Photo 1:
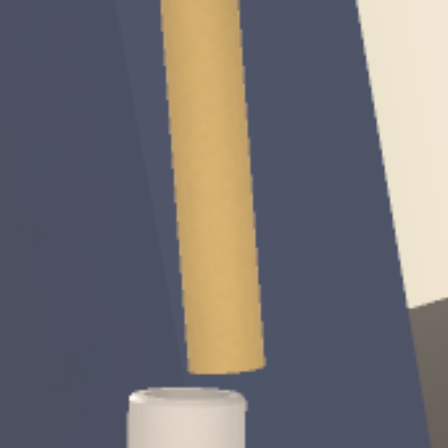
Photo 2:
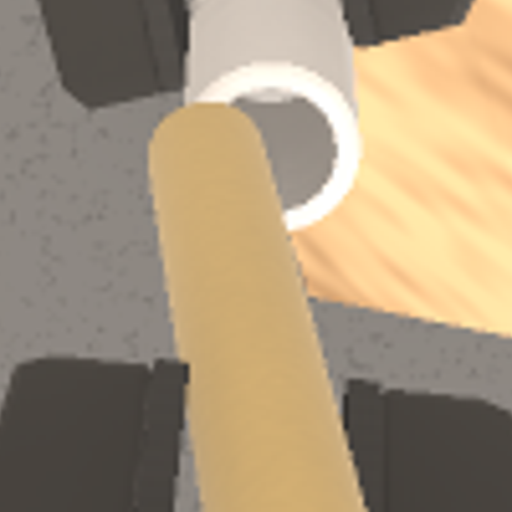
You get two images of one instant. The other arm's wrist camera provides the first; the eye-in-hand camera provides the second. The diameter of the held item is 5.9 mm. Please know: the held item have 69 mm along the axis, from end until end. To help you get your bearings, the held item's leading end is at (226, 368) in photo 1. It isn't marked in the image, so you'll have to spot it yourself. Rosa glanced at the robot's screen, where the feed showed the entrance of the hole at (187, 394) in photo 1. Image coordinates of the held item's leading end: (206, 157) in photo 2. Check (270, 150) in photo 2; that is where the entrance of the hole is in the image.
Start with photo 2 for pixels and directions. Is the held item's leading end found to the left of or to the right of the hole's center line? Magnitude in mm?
left, 3.3 mm
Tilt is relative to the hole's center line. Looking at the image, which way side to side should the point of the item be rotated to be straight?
Right
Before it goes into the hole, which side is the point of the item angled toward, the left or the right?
It's angled toward the left.
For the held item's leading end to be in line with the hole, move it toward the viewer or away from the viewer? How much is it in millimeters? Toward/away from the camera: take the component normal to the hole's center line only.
away, 0.4 mm
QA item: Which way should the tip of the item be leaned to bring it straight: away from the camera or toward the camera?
The tip should be leaned 3° toward the camera.
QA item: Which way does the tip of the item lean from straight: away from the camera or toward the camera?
The tip leans 3° away from the camera.
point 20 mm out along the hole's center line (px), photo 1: (191, 138)
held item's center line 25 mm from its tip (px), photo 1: (202, 44)
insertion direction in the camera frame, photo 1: [-0.02, 1.00, 0.06]
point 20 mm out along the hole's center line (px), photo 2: (271, 301)
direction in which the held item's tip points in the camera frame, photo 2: [-0.13, -0.19, 0.97]
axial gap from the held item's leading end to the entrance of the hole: 2.3 mm
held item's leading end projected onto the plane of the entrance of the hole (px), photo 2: (207, 142)
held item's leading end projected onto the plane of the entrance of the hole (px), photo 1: (226, 396)
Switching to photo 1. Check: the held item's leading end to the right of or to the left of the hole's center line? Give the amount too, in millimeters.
right, 3.0 mm
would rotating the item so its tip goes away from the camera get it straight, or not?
no
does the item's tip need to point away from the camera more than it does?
no
